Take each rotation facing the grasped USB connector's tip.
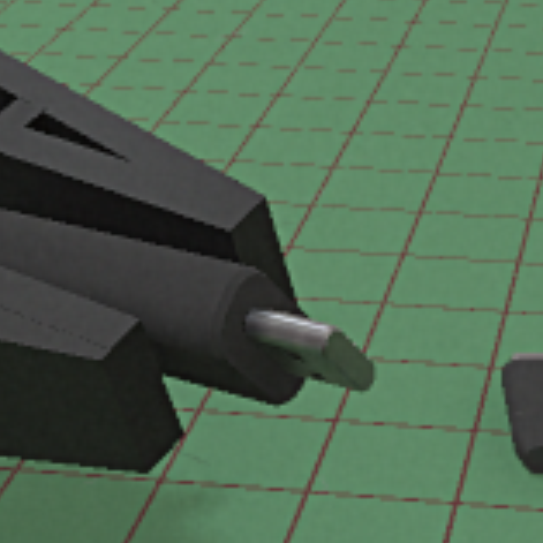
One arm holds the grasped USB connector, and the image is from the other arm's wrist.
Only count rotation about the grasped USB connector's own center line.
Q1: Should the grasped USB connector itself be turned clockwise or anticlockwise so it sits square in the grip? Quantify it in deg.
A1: clockwise, 26°
